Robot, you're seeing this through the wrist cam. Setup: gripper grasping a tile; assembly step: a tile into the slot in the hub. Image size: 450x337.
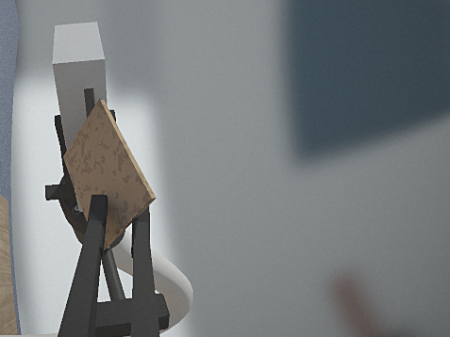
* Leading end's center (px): (81, 129)
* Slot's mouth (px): (92, 124)
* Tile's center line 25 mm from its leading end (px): (97, 165)
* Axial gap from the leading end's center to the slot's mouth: 2.0 mm
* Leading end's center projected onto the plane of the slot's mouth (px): (81, 127)
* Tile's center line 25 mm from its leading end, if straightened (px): (85, 164)
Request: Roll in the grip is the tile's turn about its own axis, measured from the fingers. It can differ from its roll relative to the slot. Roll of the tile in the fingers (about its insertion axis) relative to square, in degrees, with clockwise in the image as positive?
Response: 34.2°
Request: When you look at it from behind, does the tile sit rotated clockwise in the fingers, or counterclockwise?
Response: clockwise
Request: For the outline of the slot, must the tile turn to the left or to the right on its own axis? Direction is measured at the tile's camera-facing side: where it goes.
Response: Left
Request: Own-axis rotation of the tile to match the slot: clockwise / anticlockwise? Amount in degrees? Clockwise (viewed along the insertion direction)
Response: 31.3° anticlockwise
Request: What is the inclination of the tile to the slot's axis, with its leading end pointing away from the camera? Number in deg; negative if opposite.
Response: -6.5
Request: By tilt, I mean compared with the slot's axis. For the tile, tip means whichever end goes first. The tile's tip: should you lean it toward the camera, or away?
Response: away
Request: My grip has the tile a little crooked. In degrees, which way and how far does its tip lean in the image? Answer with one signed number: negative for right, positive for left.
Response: 13.0°
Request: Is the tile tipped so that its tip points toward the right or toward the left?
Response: Its tip points toward the left.
